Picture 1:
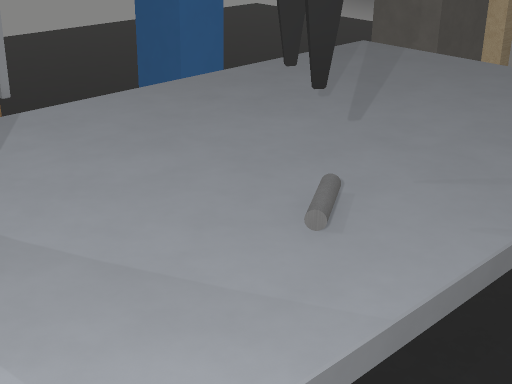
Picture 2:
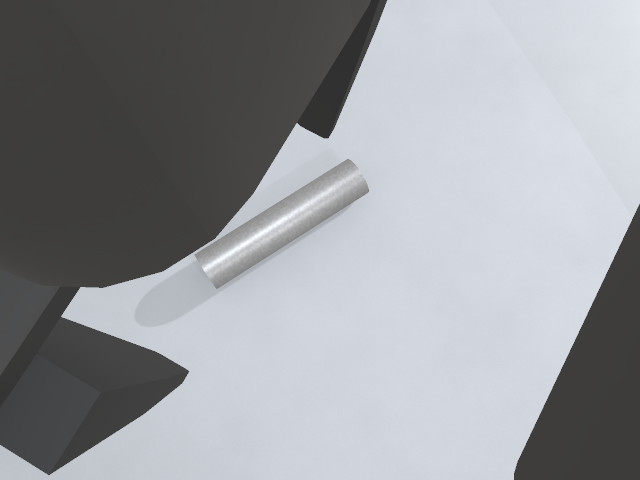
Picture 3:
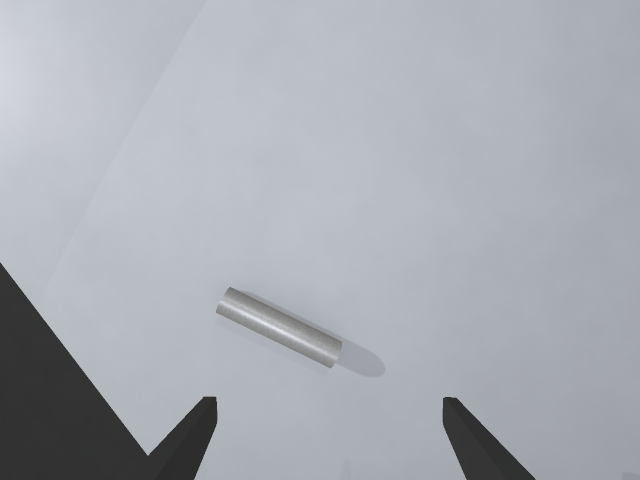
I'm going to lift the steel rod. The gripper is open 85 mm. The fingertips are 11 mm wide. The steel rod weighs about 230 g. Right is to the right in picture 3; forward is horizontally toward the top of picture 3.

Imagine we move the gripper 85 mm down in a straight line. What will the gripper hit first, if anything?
Nothing
